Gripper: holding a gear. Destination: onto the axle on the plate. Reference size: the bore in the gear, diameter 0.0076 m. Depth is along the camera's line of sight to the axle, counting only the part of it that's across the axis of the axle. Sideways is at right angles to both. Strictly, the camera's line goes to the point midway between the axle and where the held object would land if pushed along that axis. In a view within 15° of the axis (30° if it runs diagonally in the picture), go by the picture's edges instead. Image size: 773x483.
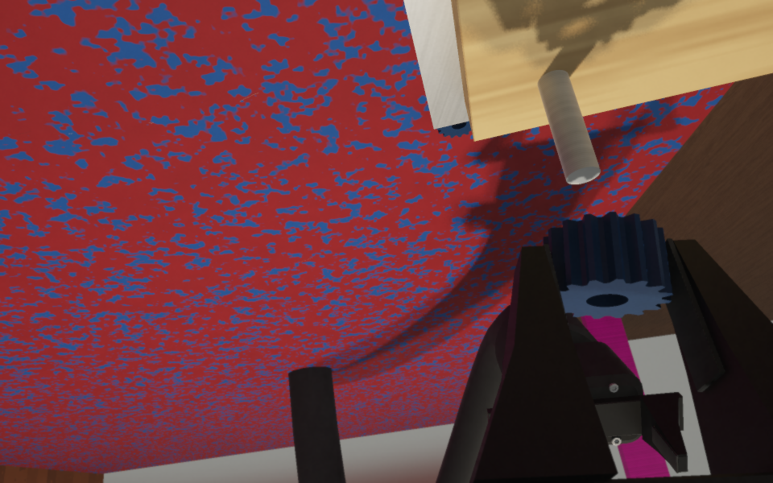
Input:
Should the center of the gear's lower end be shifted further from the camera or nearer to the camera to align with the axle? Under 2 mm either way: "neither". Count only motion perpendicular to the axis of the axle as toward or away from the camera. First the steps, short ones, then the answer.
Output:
Leading end at x=601, y=238, axle at x=583, y=175
Gap along the axis ≈ 15.9 mm
Pushed straight on, it lands at x=579, y=170
Its miss has a component of 6.0 px nearer to the camera
Scale that way ≈ 2.06 px/mm
Offset = 6.0 / 2.06 = 2.9 mm
Answer: further
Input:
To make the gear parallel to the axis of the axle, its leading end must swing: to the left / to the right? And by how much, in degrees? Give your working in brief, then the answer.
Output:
Leading end at x=601, y=238
10 mm back along its center line: x=605, y=285
If it were straight, that would be at x=616, y=284
The difference has a component of 9.9 px to the left
At about 5.49 px/mm, that's 9.9 / 5.49 = 1.8 mm
Its tail end leans asin(1.8 / 10) = 10° that way, so its leading end points to the right
Answer: left, 10 degrees
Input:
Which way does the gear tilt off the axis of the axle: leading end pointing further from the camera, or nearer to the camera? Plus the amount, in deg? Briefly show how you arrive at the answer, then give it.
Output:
If it were straight, the gear would be seen about 70° from end-on
It's seen about 65° from end-on
Its tail end leans 70 - 65 = 5° nearer to the camera, so its leading end points further from the camera
Answer: further, 5 degrees
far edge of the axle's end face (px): x=585, y=182
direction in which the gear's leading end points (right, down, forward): [0.07, -0.91, 0.42]
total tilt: 12 degrees
